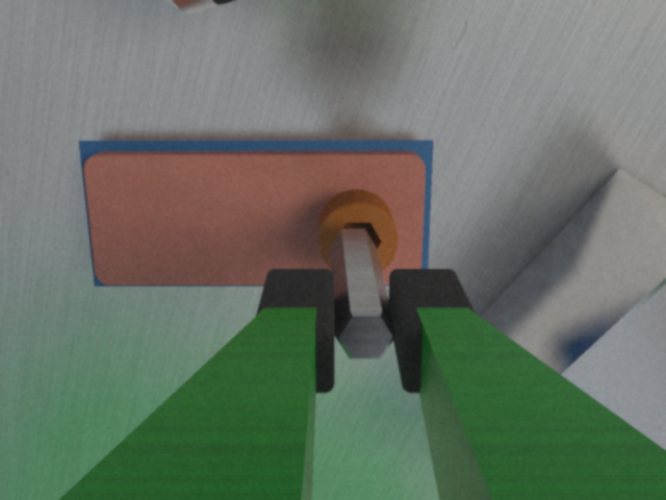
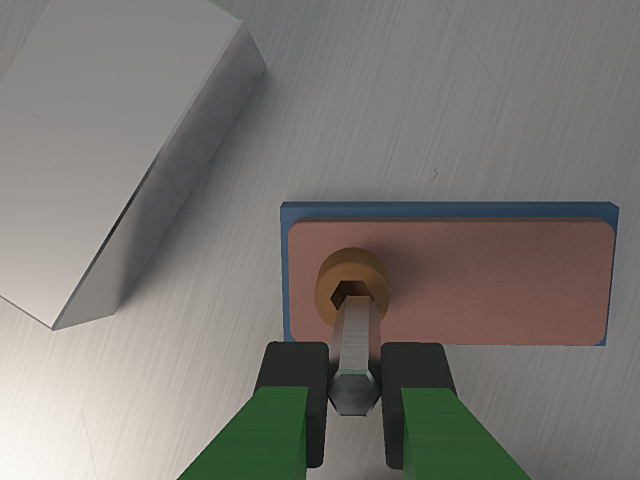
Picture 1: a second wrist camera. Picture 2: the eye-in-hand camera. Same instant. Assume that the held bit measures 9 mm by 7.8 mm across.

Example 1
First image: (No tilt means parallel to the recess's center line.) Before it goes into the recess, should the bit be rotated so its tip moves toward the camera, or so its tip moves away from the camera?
It should be rotated so its tip moves away from the camera.
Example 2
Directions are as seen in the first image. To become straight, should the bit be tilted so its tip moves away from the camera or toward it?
It should be tilted so its tip moves away from the camera.
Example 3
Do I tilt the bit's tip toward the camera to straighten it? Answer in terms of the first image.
No.
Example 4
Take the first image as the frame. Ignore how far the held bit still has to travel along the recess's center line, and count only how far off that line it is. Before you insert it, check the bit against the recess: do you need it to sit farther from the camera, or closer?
Farther
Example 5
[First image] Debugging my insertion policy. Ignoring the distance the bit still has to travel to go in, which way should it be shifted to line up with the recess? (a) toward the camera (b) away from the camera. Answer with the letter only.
b
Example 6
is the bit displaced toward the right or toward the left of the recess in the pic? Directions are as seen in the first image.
toward the left
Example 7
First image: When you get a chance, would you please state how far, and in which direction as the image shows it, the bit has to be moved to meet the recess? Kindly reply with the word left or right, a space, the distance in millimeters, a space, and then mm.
right 1.2 mm
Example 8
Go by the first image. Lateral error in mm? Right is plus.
-1.2 mm
